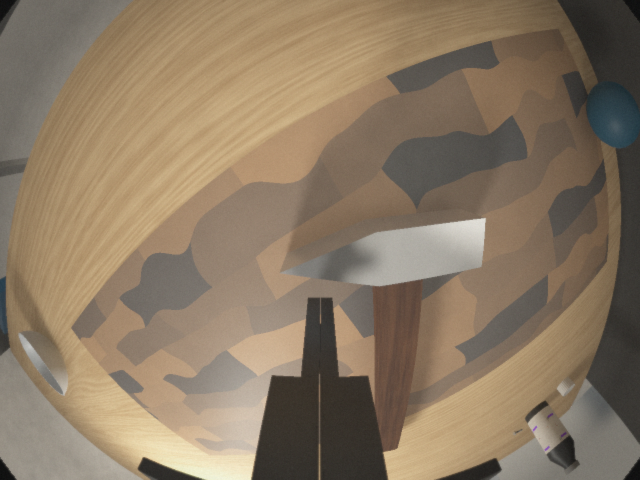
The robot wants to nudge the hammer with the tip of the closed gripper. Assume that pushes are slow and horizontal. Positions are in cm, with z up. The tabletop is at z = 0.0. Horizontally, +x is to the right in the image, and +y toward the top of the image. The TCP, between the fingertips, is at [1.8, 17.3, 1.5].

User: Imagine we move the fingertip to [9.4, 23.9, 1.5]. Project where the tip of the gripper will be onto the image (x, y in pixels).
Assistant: [451, 205]

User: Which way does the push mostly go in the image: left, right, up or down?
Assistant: right

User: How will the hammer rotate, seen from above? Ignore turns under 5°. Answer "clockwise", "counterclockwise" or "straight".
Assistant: clockwise
